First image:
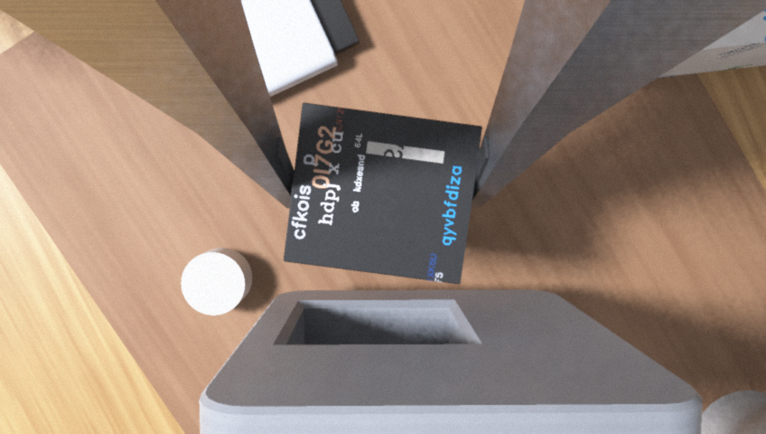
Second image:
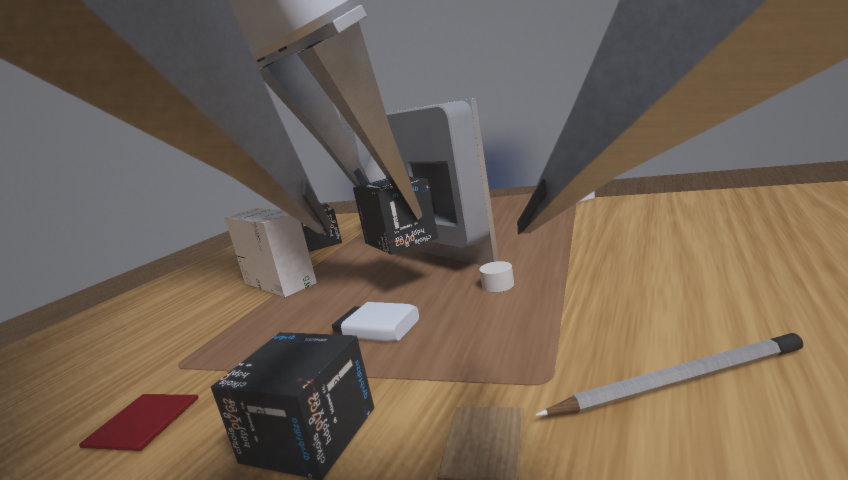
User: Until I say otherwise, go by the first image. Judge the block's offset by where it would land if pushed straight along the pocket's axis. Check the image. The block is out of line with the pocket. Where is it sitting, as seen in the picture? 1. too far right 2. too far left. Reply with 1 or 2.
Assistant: 2

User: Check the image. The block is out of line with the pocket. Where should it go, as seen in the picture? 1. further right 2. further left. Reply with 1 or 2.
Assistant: 1

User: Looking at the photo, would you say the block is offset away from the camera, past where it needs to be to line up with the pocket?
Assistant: Yes

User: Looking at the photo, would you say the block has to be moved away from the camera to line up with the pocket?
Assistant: No

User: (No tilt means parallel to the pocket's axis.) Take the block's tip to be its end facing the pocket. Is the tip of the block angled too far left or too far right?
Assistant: Too far left

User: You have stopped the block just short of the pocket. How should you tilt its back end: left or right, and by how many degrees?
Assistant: Left, 7.5°
